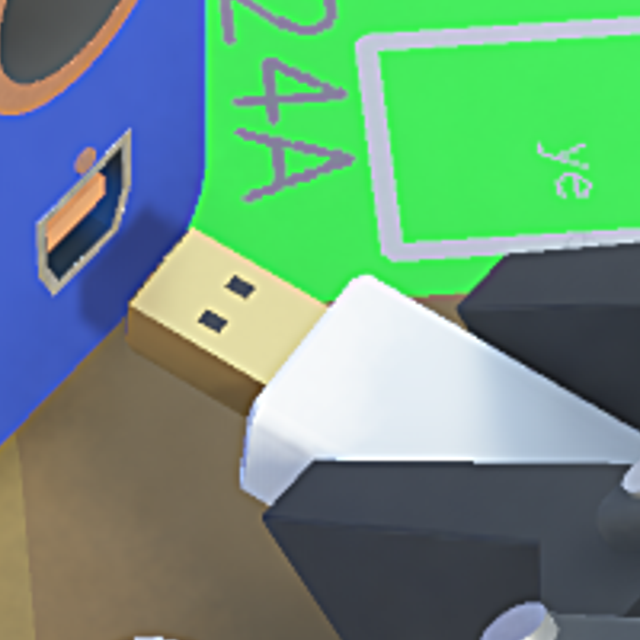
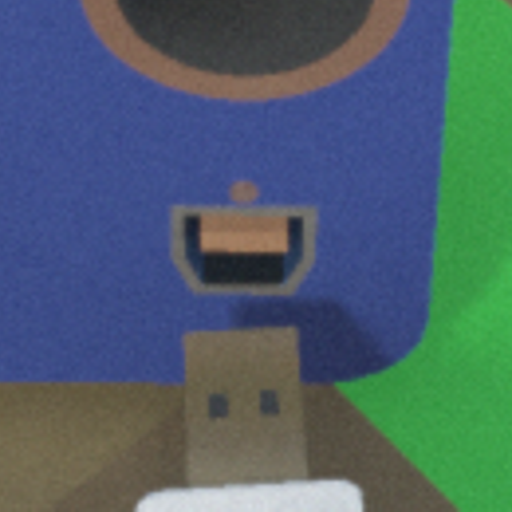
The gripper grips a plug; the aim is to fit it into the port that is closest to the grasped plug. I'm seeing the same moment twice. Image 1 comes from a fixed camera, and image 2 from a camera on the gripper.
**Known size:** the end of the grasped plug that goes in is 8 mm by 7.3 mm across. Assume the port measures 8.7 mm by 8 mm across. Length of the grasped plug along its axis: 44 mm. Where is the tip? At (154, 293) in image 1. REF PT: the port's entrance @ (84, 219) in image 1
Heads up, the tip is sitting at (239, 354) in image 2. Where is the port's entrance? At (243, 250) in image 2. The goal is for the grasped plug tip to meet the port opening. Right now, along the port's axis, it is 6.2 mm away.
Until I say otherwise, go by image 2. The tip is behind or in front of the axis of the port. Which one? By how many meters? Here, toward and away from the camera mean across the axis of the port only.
Behind, 0.0035 m
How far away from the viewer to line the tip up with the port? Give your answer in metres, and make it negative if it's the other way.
-0.0035
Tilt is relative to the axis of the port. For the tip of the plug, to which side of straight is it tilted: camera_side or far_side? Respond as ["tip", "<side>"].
["tip", "camera_side"]
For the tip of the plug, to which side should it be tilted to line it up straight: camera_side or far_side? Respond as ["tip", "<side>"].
["tip", "far_side"]
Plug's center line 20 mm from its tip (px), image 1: (395, 435)
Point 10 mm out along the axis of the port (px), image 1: (198, 288)
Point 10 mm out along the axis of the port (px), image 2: (239, 372)
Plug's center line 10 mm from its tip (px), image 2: (246, 492)
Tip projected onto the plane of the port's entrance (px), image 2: (241, 280)
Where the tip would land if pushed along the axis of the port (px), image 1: (84, 250)
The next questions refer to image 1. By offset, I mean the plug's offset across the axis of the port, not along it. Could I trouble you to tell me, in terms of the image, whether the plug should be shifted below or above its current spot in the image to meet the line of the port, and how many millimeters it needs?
Above, 1.9 mm
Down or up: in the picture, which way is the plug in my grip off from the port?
down
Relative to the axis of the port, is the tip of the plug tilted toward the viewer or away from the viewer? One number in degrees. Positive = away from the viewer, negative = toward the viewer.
-7
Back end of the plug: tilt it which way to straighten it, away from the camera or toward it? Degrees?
Toward the camera, 7°
